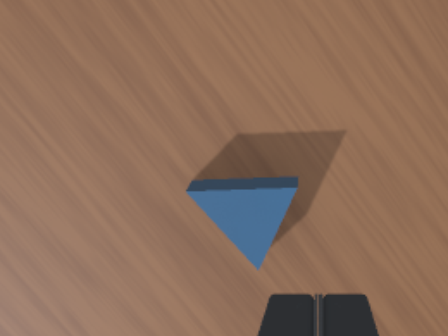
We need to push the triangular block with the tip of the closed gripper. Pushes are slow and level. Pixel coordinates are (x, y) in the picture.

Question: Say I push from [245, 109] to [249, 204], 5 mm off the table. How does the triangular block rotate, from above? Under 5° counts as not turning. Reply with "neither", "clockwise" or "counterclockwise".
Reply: neither

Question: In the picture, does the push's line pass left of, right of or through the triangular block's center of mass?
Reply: Through it

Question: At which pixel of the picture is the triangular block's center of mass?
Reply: [249, 210]

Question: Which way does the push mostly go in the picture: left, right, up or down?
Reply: down
